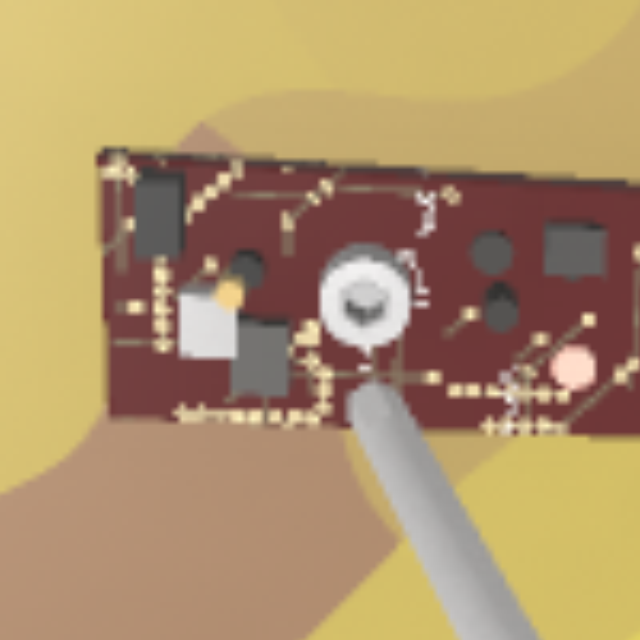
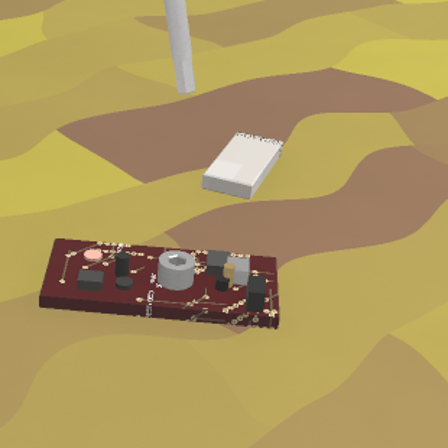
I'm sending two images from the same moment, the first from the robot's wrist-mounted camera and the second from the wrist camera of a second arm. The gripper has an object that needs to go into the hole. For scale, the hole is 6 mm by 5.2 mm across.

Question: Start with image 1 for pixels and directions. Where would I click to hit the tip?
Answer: [372, 404]
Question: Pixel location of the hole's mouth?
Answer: [365, 304]
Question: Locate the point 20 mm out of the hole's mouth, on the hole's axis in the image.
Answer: [361, 353]
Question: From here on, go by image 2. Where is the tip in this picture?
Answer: [186, 90]
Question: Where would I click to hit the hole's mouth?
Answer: [177, 260]
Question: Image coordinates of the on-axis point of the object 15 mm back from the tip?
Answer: [179, 39]
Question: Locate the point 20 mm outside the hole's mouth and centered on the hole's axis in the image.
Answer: [182, 206]
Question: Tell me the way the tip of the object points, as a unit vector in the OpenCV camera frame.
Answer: [0.17, 0.82, 0.55]
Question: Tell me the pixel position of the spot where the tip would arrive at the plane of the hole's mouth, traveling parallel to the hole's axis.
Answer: [169, 274]
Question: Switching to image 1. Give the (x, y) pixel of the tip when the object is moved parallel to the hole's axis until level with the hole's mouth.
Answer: [381, 236]
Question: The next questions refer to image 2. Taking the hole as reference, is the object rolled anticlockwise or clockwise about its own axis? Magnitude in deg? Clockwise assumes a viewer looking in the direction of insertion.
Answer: Can't tell exactly from this view: probably between 11° clockwise and 23° anticlockwise. A closer look or another angle would help.
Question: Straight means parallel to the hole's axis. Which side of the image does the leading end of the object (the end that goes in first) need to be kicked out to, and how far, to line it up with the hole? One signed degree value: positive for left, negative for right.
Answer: 12°
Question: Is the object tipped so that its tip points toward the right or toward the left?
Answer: Its tip points toward the right.
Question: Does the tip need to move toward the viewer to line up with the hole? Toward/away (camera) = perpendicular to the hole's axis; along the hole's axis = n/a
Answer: no
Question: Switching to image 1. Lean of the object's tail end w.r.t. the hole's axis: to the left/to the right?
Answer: right
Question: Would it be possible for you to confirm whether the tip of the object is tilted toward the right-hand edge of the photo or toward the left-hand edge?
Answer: It is tilted toward the left-hand edge.
